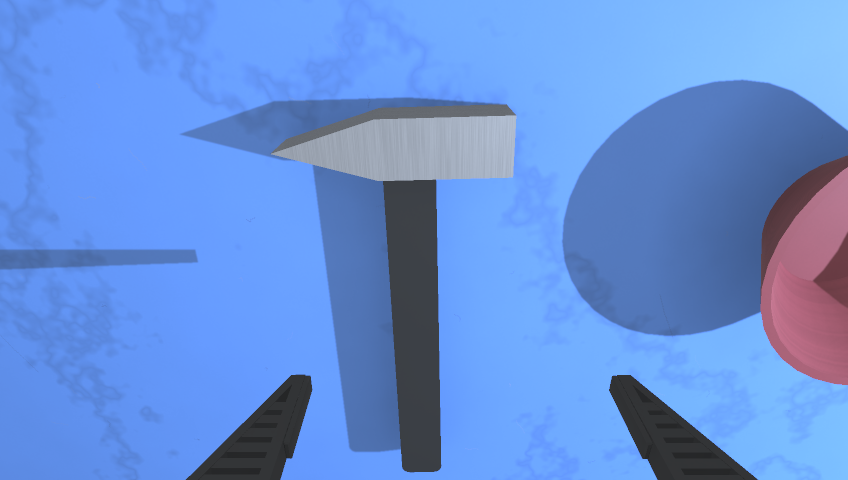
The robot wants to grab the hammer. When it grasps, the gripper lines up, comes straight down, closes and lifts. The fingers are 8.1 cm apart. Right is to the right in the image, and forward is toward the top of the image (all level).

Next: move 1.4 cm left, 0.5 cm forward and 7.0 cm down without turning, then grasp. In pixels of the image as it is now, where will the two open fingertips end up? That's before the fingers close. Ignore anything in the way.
(312, 251) and (515, 251)

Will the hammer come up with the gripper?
Yes

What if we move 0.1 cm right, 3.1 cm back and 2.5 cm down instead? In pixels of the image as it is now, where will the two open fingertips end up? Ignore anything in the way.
(340, 402) and (574, 403)

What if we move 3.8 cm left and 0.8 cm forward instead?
(165, 357) and (471, 357)

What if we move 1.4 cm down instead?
(321, 350) and (594, 350)

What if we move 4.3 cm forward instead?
(293, 240) and (640, 240)
